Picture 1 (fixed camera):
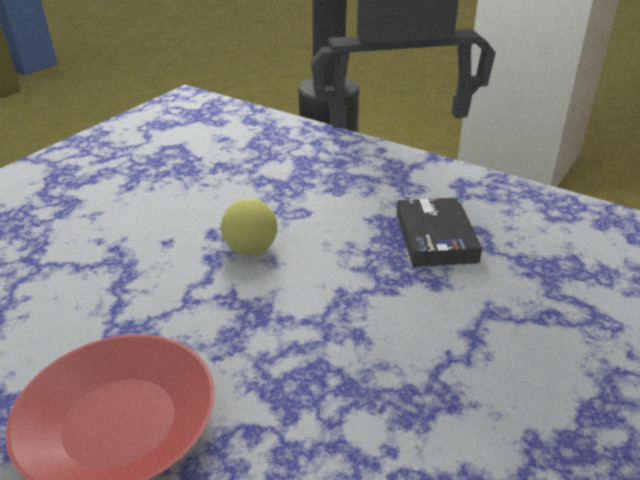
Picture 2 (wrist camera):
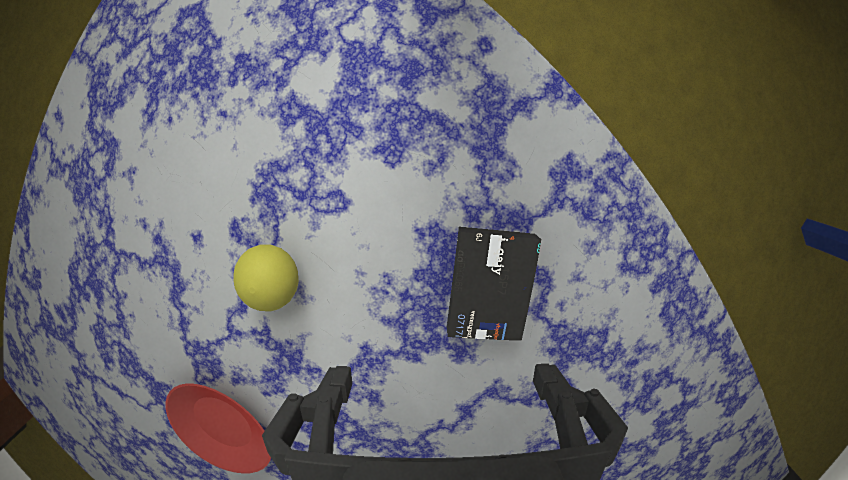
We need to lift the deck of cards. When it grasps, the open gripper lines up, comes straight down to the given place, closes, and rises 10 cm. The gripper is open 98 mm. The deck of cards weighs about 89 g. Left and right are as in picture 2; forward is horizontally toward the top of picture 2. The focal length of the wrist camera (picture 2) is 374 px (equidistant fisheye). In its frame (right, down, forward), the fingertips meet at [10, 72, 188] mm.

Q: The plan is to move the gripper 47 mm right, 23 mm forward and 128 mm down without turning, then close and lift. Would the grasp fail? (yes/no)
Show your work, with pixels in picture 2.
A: Open fingertips: [435, 261] and [550, 260]
Their height above the table: 6 mm
Way in: clear.
The fingers overlap it by 12 mm from their tips.
Width at the pads: 66 mm
Once gripped, the pads press on it about 5° from head-on.
Weight: about 89 g
Center of mass: [491, 286], 22 mm horizontally from the middle of where it's gripped
The pads can hold that.
Answer: no

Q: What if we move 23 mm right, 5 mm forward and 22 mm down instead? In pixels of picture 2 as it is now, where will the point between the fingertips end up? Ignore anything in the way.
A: [482, 347]

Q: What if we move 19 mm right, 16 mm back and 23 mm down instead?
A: [472, 375]
